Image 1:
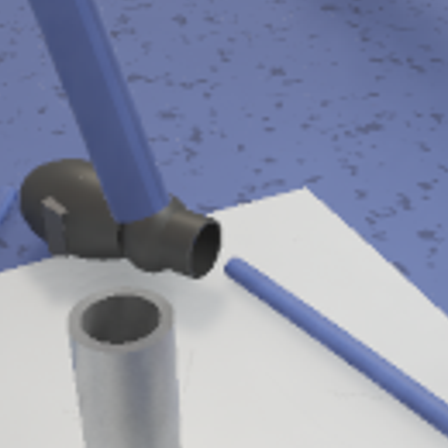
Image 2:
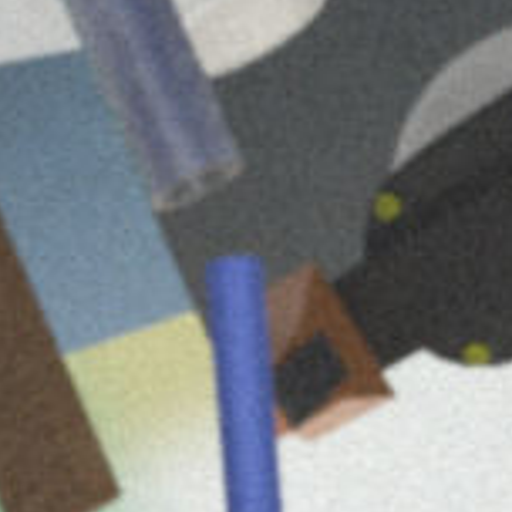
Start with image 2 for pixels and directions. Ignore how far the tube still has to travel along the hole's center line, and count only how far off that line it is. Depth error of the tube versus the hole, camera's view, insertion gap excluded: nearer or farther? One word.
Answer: nearer
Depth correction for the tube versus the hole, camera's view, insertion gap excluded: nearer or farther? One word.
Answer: farther
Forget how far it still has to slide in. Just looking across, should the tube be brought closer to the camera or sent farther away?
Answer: farther away
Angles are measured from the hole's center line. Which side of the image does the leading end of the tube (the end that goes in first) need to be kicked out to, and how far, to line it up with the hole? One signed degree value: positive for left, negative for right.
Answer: 18.6°
